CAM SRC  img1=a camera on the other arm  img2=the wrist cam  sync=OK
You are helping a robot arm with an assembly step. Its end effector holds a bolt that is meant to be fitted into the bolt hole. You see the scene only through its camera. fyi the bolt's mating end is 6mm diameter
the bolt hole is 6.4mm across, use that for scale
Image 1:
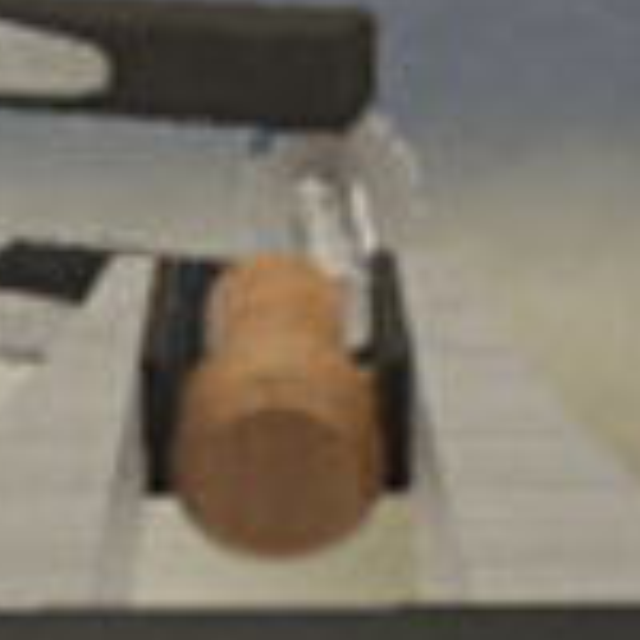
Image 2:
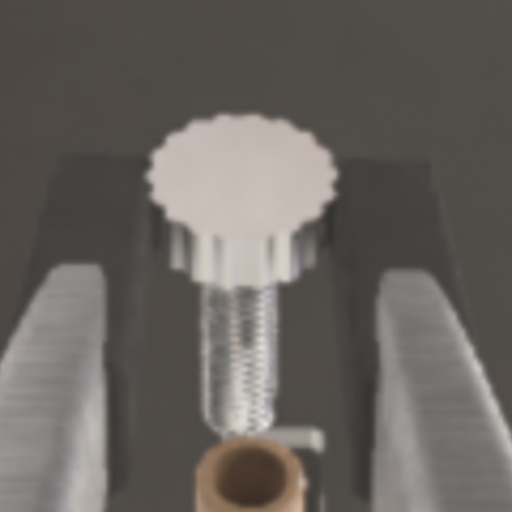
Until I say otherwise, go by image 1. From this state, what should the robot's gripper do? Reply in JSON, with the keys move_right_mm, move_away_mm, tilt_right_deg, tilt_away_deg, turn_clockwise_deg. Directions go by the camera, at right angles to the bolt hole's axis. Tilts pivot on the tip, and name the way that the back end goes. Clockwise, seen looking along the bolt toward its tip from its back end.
{"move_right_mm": -4.3, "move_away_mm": -1.2, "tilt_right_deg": 0, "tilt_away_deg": 0, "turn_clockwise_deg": 0}
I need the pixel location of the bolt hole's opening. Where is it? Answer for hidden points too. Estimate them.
(275, 313)
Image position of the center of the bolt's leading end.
(339, 309)
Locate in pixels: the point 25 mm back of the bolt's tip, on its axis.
(328, 190)
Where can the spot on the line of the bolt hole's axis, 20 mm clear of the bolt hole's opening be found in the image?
(274, 212)
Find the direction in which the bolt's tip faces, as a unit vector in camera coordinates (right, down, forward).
[-0.01, 0.39, -0.92]
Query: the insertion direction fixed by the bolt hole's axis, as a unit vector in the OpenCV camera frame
[-0.01, 0.39, -0.92]
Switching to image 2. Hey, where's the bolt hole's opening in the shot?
(250, 476)
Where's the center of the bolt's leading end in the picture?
(238, 410)
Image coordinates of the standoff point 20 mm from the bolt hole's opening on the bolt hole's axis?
(253, 302)
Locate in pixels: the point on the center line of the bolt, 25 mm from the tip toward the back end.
(241, 185)
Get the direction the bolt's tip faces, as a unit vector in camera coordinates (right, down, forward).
[0.00, 0.84, 0.54]
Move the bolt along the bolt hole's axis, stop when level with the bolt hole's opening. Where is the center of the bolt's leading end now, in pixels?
(238, 434)
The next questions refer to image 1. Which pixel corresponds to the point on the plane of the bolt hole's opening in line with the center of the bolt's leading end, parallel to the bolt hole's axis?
(341, 326)
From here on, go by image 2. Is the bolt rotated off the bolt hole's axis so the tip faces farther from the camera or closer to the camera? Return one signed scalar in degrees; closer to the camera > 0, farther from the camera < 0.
0
